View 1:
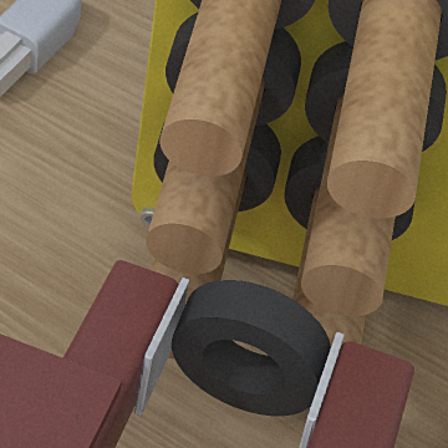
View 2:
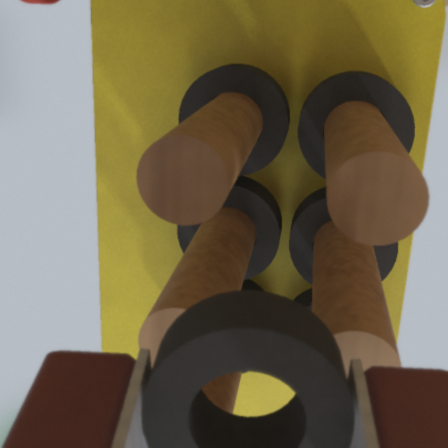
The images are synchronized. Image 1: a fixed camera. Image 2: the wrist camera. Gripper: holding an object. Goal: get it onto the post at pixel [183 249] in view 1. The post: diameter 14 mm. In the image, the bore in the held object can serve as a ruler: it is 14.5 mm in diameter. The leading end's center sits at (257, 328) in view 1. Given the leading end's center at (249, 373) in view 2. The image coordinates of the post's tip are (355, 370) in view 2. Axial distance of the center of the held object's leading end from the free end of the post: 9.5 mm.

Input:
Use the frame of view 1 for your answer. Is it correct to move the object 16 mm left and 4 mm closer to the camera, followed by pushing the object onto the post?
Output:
No. Swing the object's tail end 6.2 deg right, pivoting on its leading end. Then make that move, and guide it straight on.
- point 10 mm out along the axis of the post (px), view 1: (172, 291)
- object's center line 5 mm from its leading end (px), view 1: (249, 350)
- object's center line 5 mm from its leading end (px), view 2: (248, 399)
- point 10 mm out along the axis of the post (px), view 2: (360, 419)
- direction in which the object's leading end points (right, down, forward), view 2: [0.03, -0.25, 0.97]
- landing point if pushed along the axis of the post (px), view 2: (257, 331)
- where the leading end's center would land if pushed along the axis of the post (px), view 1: (266, 287)
